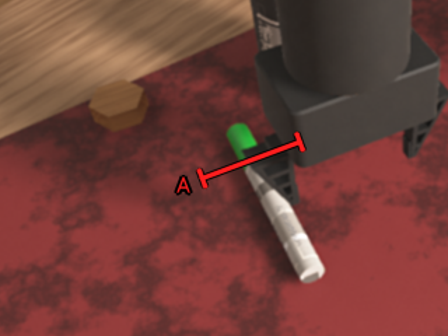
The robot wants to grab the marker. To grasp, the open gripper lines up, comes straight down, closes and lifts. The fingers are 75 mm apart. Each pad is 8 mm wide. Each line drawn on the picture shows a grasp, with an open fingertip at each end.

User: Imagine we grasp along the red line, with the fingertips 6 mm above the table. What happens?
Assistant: It's held firmly, and lifts cleanly.
